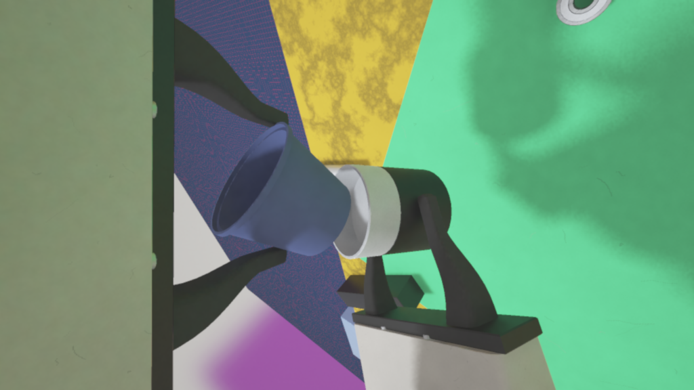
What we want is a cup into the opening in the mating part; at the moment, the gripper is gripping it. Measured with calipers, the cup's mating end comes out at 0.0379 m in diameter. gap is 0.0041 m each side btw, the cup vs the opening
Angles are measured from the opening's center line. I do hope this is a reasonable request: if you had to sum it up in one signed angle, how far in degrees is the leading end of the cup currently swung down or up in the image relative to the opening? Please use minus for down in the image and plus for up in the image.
-26.6°

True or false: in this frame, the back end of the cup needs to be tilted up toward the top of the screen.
False

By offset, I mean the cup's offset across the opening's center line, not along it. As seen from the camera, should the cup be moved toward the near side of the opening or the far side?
far

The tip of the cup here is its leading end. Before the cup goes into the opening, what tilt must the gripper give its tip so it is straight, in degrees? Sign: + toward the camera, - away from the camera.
+15.3°

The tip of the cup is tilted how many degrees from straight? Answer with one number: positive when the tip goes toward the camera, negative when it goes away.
-15.3°

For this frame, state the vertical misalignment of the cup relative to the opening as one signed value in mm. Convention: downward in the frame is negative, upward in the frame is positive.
-3 mm

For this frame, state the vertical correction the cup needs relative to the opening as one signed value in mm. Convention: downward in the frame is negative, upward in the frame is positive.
+3 mm

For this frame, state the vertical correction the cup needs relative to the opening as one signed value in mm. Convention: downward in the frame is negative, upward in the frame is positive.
+3 mm
